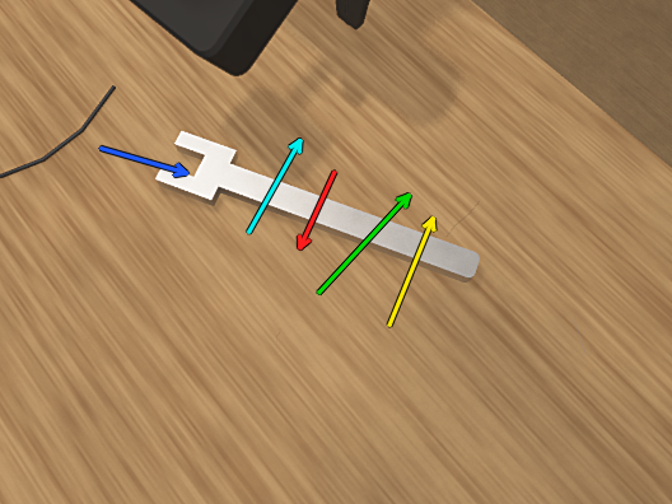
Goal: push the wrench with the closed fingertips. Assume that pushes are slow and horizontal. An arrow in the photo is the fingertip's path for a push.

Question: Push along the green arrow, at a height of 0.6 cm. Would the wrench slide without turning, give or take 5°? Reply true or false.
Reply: false
